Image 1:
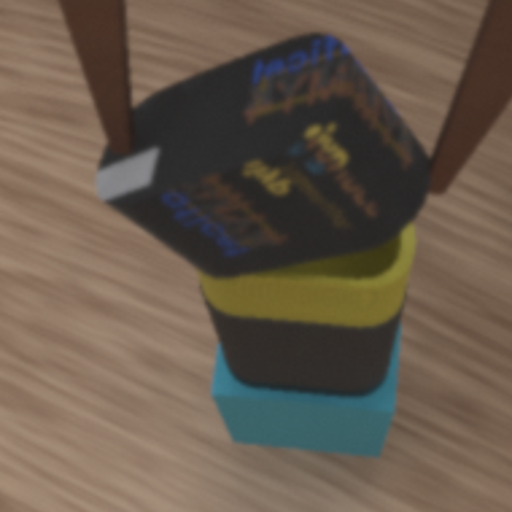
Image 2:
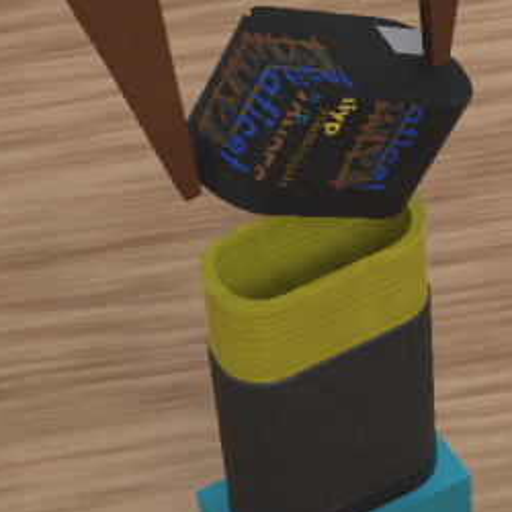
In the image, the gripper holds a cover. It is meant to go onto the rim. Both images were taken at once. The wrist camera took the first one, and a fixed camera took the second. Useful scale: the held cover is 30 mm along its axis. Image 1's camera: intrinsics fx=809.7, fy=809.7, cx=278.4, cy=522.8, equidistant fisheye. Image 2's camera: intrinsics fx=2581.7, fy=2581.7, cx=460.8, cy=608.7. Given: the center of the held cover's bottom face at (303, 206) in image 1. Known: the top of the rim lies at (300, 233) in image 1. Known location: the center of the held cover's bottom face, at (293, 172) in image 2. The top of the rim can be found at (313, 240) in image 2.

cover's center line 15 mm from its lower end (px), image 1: (259, 164)
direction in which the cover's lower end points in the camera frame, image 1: [0.55, 0.24, 0.80]
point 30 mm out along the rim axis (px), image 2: (304, 135)
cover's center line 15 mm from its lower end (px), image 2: (326, 115)
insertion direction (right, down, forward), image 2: [0.01, 0.58, 0.82]
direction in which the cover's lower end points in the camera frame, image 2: [-0.47, 0.66, 0.58]
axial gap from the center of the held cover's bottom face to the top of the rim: 17.7 mm
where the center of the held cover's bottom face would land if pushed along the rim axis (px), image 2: (299, 233)
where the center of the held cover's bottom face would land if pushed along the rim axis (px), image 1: (305, 247)
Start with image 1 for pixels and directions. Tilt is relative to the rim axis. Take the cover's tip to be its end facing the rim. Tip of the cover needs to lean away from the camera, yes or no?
Yes
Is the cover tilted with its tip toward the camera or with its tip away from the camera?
It's tilted 10° with its tip toward the camera.
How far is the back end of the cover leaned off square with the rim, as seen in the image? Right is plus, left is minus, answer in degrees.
-30°
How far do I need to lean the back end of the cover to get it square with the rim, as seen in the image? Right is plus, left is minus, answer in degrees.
30°
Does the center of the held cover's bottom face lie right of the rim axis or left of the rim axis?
right
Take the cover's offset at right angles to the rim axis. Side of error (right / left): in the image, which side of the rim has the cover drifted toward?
Right
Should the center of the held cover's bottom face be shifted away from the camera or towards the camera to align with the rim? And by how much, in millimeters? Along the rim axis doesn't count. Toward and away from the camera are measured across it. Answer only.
3.5 mm away
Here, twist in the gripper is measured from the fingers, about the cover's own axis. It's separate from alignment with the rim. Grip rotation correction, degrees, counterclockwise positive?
+2°
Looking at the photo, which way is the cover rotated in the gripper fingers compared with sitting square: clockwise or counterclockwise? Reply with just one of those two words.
clockwise
